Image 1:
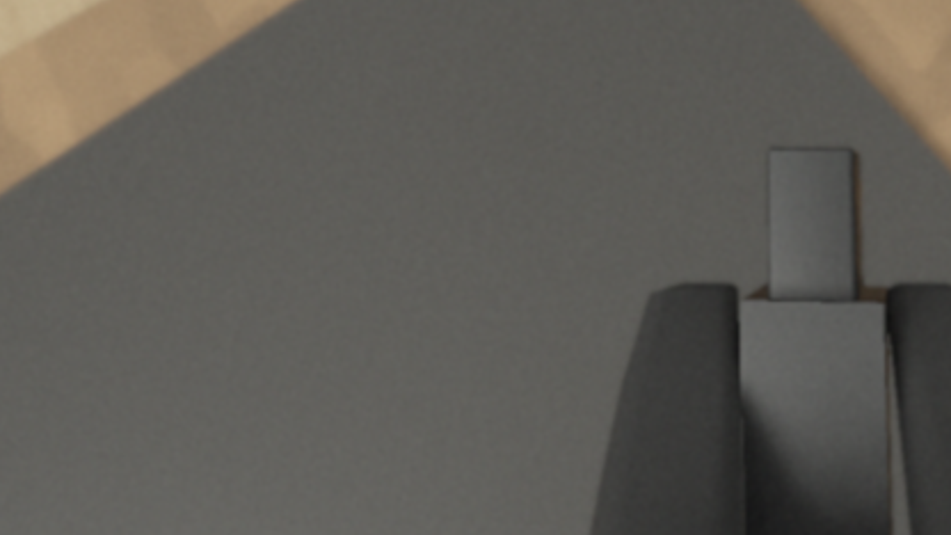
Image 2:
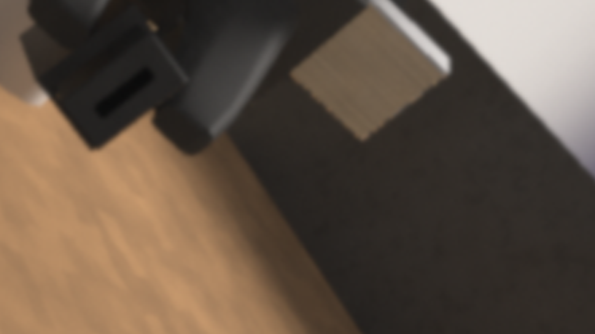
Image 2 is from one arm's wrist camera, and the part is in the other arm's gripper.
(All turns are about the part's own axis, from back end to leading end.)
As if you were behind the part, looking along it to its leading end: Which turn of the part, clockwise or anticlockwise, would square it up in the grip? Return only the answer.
clockwise
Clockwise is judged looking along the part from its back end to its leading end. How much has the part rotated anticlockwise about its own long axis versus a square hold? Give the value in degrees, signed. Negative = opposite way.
+11
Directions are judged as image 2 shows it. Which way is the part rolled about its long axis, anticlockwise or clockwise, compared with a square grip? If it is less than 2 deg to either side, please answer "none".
clockwise
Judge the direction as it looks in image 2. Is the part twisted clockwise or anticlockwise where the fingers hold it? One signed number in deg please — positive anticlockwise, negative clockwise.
-11
